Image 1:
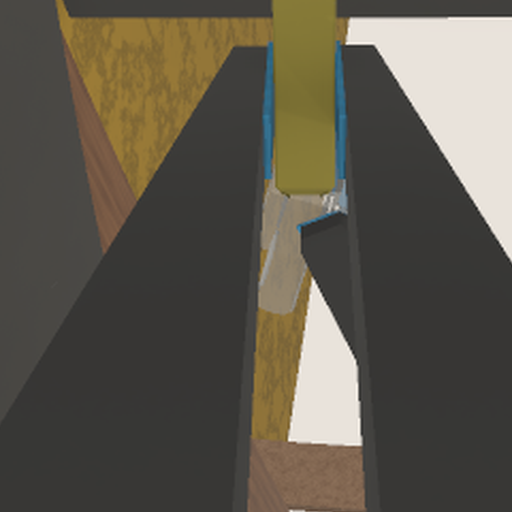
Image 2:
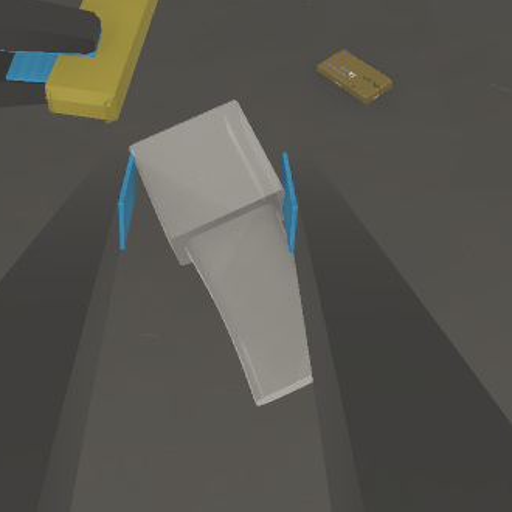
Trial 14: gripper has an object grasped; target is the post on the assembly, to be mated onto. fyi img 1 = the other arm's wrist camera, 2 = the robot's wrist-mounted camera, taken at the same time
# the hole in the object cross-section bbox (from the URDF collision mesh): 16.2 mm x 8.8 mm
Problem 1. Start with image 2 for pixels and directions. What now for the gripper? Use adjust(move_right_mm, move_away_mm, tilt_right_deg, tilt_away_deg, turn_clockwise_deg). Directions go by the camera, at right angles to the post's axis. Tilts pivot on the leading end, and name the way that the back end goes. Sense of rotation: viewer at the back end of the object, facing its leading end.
adjust(-23.0, 9.8, -34, -1, 10)
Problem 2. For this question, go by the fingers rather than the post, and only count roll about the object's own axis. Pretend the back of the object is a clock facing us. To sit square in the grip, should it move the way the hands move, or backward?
It should move the way the hands move, 9°.
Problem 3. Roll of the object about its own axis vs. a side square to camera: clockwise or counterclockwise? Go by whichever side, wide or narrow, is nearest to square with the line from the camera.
Clockwise
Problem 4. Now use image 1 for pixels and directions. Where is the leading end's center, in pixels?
(325, 146)
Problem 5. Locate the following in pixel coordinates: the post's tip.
(304, 175)
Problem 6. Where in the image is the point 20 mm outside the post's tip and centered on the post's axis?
(305, 291)
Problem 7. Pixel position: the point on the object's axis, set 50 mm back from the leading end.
(283, 270)
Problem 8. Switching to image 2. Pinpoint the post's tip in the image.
(78, 109)
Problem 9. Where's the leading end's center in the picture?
(188, 139)
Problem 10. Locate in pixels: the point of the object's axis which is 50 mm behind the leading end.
(300, 371)
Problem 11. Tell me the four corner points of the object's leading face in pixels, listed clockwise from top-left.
(127, 145), (236, 97), (243, 134), (143, 178)
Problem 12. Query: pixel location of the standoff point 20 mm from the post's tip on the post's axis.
(50, 183)
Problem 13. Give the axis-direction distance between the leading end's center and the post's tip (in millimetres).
7.2 mm
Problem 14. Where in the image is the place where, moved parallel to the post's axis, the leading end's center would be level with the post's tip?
(194, 113)
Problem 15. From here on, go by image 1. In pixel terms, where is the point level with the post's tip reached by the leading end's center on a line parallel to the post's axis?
(326, 107)
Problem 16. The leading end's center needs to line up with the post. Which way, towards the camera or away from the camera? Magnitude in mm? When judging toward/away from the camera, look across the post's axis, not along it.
Towards, 24.8 mm
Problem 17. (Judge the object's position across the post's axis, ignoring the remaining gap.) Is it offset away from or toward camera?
Away
